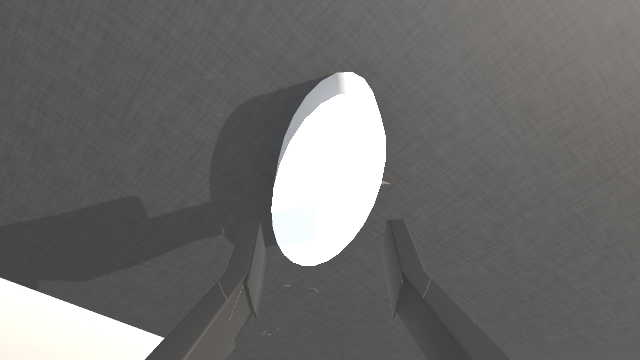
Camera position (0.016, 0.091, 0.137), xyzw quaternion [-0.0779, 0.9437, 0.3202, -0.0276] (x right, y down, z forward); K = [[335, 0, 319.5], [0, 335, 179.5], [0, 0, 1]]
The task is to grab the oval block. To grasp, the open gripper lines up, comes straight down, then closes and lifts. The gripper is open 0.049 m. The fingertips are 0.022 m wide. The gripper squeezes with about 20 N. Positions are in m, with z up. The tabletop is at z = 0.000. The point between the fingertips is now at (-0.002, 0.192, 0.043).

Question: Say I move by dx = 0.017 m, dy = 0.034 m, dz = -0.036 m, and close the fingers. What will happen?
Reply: A finger hits the oval block on the way in.

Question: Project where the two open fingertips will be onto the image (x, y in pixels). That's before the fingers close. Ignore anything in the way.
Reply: (238, 228) and (327, 227)

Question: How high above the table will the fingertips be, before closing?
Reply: 0.007 m

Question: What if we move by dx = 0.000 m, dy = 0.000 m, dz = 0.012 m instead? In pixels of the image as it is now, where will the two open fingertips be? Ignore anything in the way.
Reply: (259, 264) and (388, 262)

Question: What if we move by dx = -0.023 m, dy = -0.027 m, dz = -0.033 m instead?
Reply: (328, 149) and (439, 147)

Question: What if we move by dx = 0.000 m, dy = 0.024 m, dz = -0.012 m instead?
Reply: (263, 255) and (365, 254)

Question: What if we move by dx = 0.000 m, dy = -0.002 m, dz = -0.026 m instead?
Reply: (271, 196) and (376, 195)
